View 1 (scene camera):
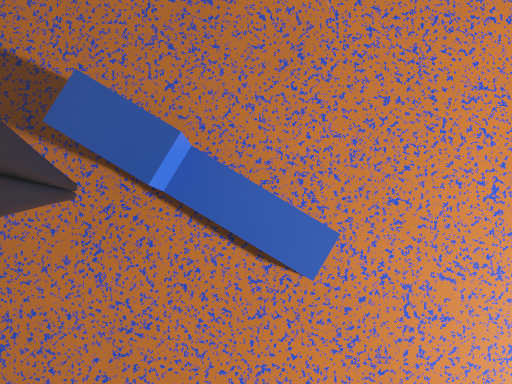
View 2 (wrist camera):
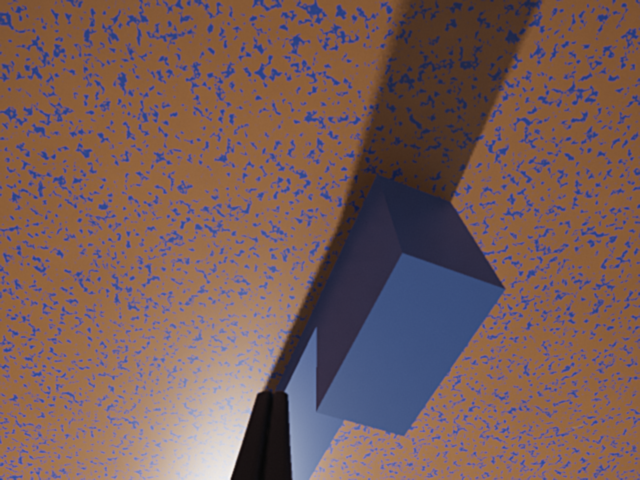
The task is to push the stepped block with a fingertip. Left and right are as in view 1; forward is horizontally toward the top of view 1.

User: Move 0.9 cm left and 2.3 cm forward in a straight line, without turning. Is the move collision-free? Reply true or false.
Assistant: true
